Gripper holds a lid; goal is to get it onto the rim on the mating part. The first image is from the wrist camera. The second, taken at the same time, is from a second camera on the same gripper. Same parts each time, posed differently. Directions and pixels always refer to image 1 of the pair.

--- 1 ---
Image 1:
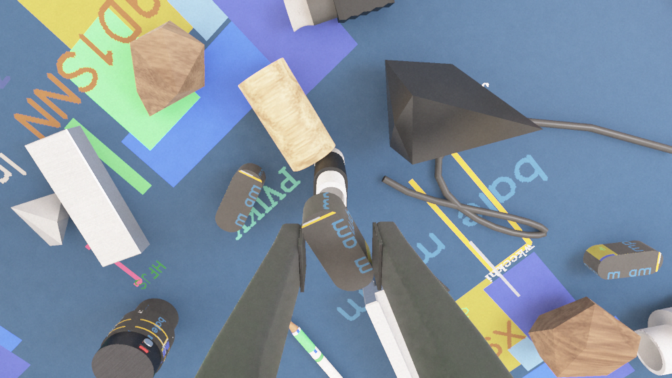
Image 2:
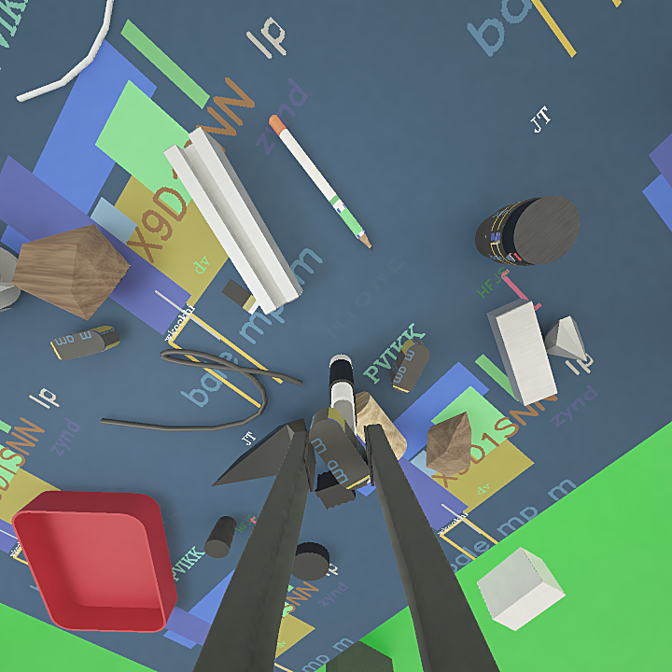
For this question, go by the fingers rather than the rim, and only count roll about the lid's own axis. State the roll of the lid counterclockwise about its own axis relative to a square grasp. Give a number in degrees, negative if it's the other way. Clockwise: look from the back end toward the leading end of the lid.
26

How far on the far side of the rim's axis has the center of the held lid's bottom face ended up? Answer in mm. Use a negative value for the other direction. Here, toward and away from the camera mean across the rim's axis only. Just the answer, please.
-0.2

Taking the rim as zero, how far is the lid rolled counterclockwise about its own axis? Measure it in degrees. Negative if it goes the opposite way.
28
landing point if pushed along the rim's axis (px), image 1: (336, 219)
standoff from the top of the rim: 15.0 mm

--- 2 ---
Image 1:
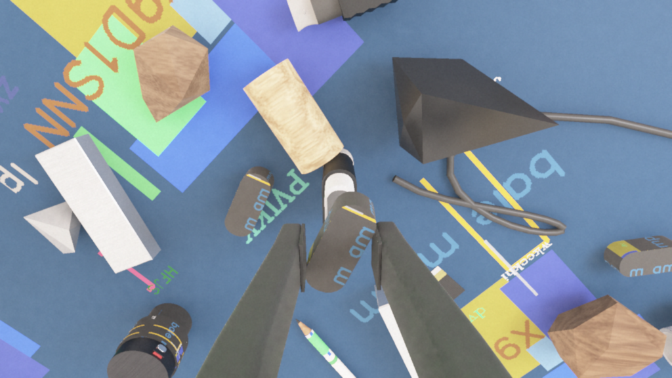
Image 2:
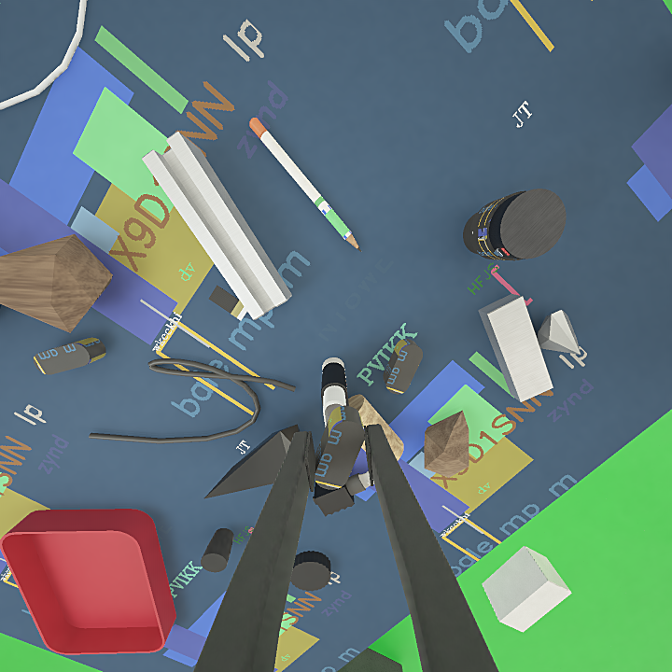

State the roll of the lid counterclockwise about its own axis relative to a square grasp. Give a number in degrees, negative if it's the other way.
-26

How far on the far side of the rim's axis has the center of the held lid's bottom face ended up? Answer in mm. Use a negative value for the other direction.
0.2

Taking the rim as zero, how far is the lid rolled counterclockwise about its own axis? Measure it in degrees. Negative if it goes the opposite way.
-26
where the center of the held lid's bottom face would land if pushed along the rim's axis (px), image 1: (340, 224)
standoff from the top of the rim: 10.0 mm

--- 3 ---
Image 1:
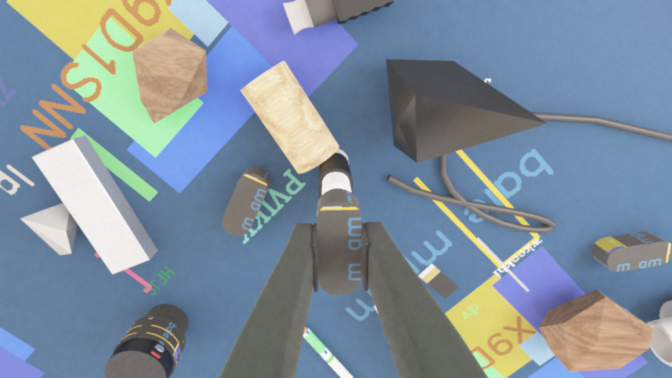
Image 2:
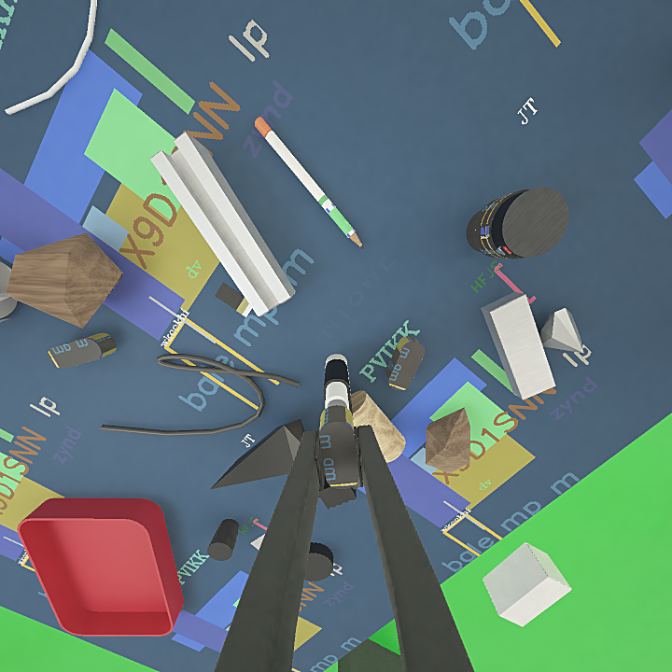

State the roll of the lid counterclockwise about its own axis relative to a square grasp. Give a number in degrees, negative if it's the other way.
0

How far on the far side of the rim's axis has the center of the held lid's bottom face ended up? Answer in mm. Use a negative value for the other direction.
0.0

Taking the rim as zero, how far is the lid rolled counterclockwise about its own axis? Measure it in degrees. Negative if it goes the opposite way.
0
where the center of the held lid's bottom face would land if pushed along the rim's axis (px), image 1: (337, 221)
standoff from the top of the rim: 14.7 mm

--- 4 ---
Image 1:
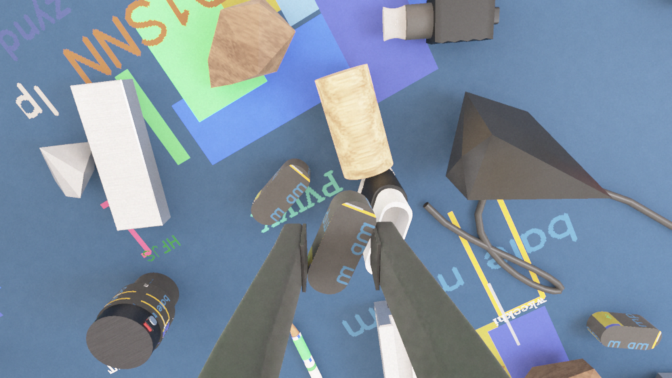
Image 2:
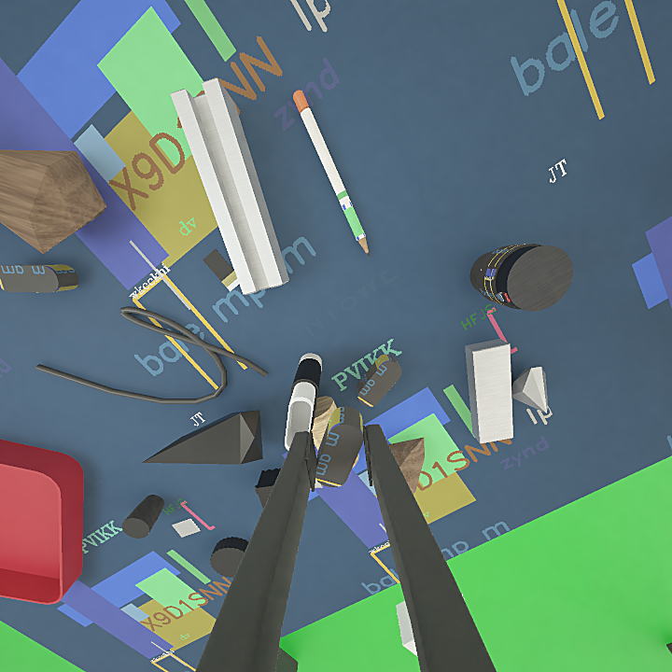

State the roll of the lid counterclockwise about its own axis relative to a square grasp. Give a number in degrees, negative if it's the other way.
-24

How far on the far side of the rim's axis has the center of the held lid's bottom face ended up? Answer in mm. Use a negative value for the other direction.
-11.9

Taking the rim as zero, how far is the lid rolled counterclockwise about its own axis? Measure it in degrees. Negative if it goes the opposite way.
-9
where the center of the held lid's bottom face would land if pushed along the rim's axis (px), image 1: (337, 229)
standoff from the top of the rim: 6.2 mm

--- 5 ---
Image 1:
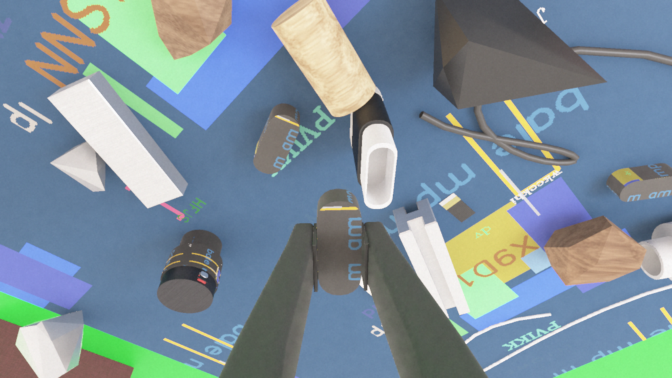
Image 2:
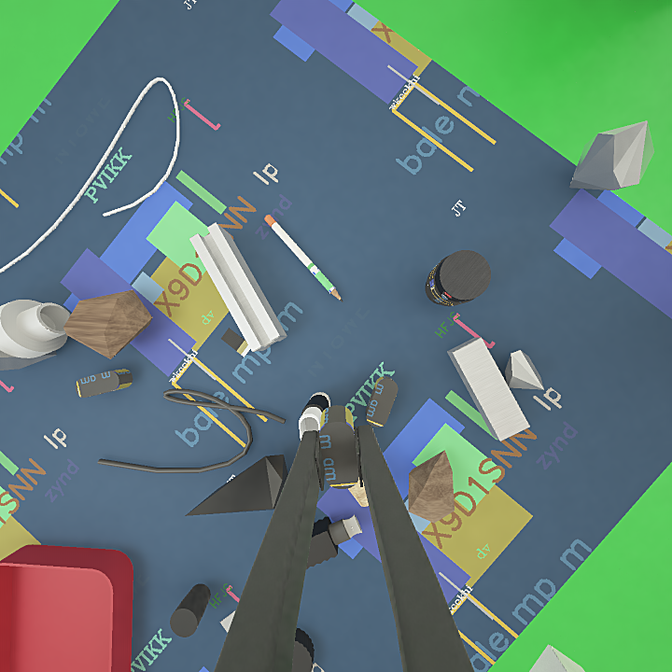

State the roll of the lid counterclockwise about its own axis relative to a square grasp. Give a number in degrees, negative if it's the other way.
0

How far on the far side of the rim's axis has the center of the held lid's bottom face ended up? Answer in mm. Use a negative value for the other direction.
8.0

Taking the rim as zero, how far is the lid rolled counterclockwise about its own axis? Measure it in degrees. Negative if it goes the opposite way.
0
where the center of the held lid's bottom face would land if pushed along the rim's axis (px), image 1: (335, 197)
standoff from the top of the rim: 29.1 mm
